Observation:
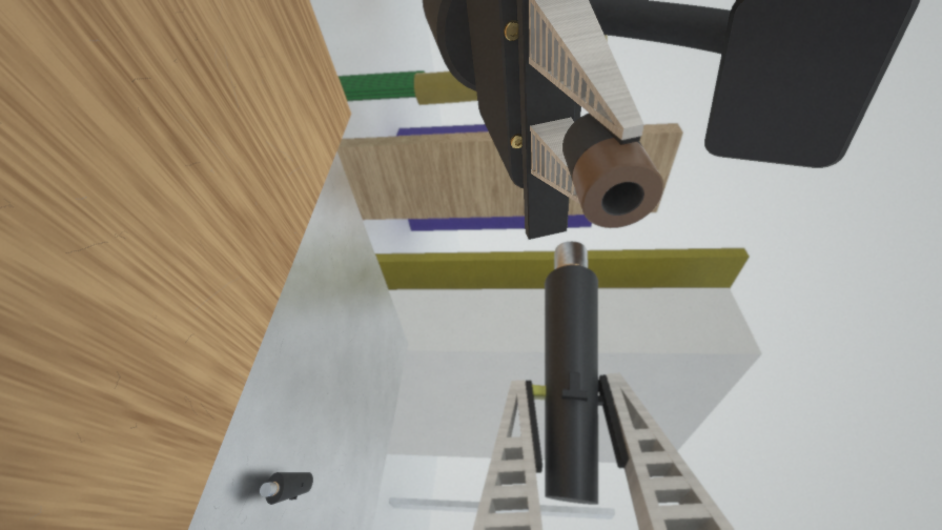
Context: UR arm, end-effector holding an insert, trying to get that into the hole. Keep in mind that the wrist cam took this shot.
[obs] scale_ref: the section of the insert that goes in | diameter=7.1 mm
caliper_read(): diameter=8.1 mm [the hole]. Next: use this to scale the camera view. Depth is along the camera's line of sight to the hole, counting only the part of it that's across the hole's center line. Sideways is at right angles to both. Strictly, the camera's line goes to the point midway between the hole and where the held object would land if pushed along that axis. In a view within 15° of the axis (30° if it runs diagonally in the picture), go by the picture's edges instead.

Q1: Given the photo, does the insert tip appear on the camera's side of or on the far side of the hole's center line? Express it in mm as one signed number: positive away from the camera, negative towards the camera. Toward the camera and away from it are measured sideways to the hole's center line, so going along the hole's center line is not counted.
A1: 8.1

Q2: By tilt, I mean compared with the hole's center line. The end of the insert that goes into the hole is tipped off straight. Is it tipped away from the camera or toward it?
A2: toward

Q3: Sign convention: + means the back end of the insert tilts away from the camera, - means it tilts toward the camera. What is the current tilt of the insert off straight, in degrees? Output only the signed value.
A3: +7

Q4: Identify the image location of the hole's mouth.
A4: [622, 199]

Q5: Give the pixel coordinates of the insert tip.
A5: [570, 249]

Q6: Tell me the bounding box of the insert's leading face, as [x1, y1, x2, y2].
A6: [555, 240, 587, 258]

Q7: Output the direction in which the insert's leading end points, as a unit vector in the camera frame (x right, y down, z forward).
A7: [0.13, -0.84, 0.52]

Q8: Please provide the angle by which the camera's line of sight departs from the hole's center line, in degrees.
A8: 42°

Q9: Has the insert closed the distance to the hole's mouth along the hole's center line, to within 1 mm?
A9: Yes

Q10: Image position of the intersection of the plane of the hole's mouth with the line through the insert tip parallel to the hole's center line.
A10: [570, 246]

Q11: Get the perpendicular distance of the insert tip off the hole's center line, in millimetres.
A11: 15.7 mm
